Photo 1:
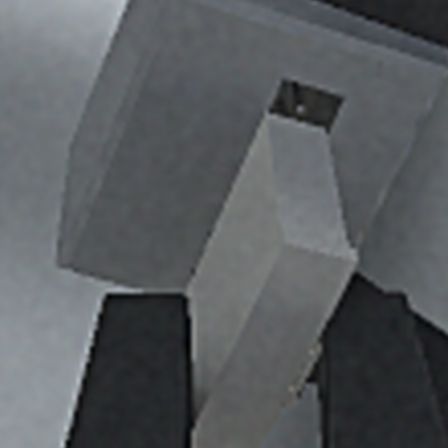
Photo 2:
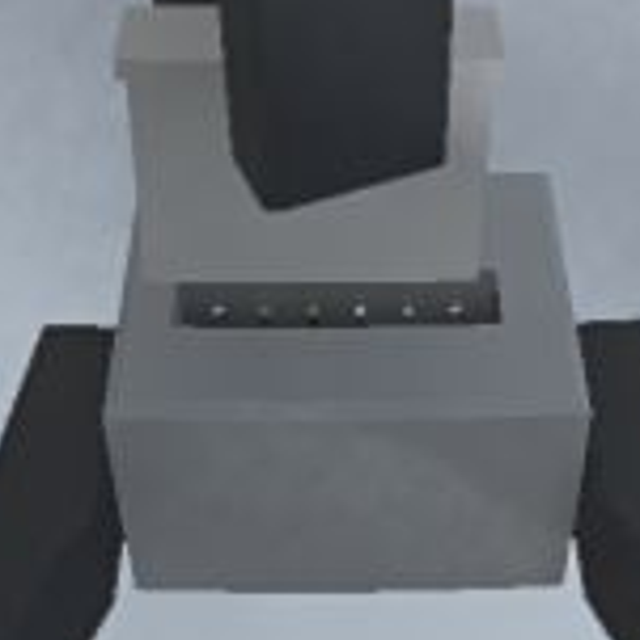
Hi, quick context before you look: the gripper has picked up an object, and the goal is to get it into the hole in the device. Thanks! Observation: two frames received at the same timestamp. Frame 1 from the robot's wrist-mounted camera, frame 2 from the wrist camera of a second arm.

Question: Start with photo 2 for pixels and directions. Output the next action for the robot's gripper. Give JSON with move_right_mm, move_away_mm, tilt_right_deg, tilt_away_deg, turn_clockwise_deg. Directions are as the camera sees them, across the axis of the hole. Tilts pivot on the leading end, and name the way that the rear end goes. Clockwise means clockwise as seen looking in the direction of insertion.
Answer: {"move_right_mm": 2.1, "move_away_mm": -1.4, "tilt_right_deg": -1, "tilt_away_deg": 1, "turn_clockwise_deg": 1}
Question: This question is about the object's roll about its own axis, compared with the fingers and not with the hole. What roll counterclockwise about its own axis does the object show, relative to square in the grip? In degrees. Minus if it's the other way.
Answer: -21
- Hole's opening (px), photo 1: (265, 191)
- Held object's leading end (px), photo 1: (248, 222)
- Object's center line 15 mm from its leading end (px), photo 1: (256, 308)
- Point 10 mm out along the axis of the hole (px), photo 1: (269, 245)
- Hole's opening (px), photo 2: (336, 299)
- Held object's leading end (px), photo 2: (311, 258)
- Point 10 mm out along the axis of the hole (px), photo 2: (335, 215)
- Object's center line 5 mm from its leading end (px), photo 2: (311, 216)
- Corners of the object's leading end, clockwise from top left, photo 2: (152, 231), (470, 230), (477, 282), (146, 283)
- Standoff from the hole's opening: 3.8 mm
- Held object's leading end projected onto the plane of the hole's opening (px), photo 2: (312, 288)
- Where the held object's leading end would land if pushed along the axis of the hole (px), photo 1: (247, 202)
